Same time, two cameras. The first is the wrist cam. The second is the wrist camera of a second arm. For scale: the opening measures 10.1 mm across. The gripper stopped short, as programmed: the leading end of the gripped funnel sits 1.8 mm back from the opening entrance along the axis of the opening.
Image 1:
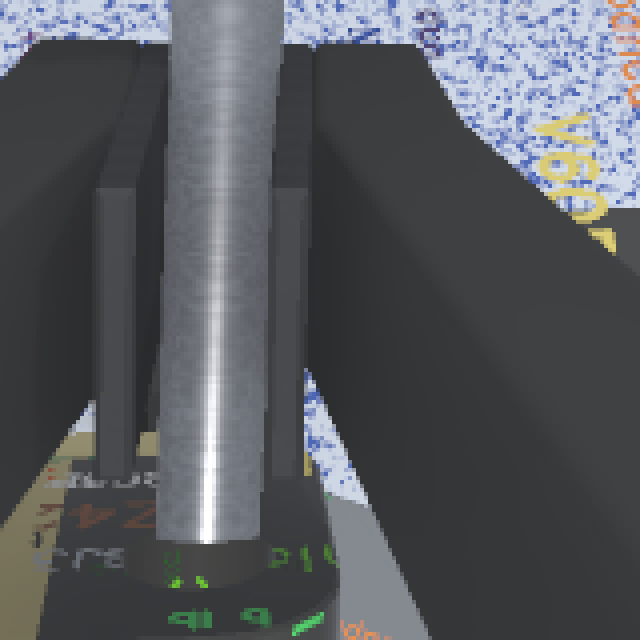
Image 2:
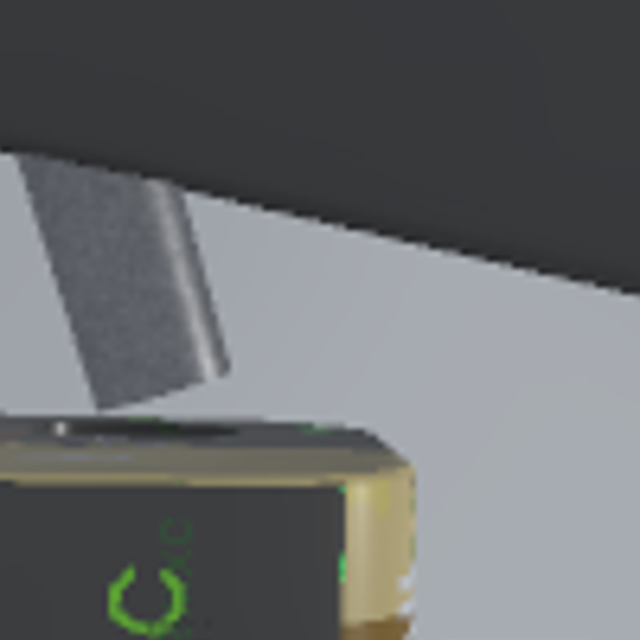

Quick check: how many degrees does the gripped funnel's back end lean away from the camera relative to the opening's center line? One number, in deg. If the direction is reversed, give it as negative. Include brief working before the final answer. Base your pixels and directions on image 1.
If it were straight, the gripped funnel would be seen about 68° from end-on
It's seen about 86° from end-on
Its back end leans 86 - 68 = 18° further from the camera, so its tip points nearer to the camera
Answer: 18

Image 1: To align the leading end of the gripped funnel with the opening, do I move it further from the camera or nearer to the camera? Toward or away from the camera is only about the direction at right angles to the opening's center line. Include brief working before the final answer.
Image 1: tip at (207, 537), opening at (197, 555)
Image 2: tip at (164, 392), opening at (134, 429)
Let g be the gap along the axis, d the offset away from image 1's camera, and s the offset to the right in image 1
s ≈ 0.6 mm
In image 1 it looks 1.1 mm out along the axis: 0.92 g + 0.39 d = 1.1
In image 2 it looks 1.4 mm across the axis (right is positive): -1.0 d + 0.01 s = 1.4
Solving: g = 1.8 mm, d = -1.4 mm
Answer: Further

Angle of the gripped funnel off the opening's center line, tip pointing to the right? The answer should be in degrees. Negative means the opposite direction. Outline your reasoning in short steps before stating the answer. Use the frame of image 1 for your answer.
Tip at (207, 537)
30 mm back along its center line: (224, 79)
If it were straight, that would be at (219, 76)
The difference has a component of 6.5 px to the right
At about 14.71 px/mm, that's 6.5 / 14.71 = 0.4 mm
Its back end leans asin(0.4 / 30) = 1° that way, so its tip points to the left
Answer: -1

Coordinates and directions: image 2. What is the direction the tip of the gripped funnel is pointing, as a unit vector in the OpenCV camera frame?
[0.28, 0.96, -0.01]

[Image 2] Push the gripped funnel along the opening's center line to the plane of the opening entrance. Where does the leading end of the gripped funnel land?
(163, 429)

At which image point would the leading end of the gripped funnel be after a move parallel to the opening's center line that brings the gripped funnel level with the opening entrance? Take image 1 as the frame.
(206, 564)
